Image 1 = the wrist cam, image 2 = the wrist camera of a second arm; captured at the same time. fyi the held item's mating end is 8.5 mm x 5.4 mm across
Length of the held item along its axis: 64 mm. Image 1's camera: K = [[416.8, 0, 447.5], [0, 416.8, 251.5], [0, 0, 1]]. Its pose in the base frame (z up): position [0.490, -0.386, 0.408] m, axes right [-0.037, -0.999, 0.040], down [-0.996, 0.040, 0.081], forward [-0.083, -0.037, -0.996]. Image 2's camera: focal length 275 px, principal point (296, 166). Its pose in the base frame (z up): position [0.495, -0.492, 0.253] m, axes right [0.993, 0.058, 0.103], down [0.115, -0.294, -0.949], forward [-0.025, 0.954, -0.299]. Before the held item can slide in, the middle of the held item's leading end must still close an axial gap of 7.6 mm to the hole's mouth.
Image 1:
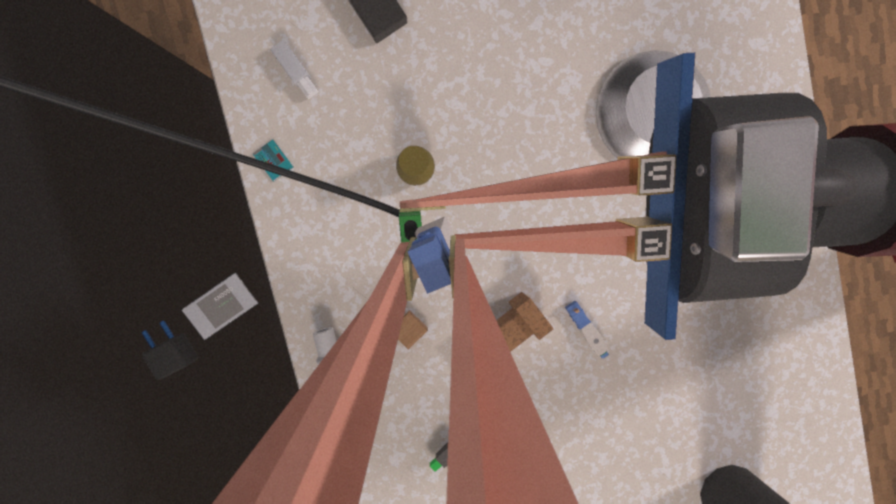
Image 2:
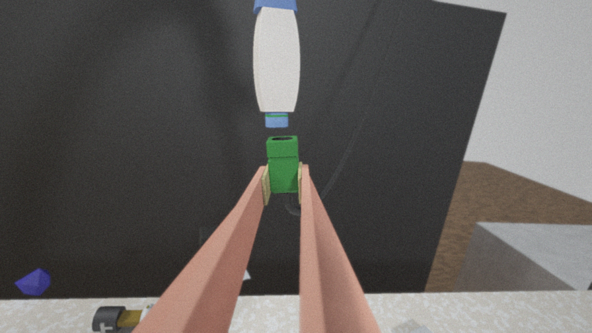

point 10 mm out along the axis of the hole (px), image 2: (280, 115)
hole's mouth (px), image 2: (282, 138)
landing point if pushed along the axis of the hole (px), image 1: (440, 229)
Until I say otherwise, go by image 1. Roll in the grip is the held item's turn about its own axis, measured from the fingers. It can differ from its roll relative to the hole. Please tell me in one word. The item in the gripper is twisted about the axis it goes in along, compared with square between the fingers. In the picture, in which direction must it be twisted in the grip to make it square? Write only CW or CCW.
CW
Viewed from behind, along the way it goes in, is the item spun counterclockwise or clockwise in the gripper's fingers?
counterclockwise
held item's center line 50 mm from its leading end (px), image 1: (433, 256)
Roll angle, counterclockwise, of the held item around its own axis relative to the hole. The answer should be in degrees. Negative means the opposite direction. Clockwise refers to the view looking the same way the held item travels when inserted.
19.8
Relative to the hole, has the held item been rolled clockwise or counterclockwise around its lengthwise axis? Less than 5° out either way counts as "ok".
counterclockwise
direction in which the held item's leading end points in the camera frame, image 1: [0.03, -0.19, 0.98]
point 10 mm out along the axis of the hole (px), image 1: (410, 234)
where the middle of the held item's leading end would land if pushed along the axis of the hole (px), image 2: (278, 146)
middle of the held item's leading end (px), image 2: (276, 126)
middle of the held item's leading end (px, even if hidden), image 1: (441, 232)
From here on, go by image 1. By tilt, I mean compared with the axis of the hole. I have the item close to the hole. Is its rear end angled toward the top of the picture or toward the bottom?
Top
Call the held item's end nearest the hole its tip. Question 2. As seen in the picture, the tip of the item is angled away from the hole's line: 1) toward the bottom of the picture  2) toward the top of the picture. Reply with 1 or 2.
1
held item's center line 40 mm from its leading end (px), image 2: (275, 9)
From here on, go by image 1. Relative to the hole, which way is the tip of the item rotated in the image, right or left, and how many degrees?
Right, 6.6 degrees
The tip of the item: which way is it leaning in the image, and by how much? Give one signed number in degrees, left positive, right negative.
-6.6°
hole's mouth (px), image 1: (411, 230)
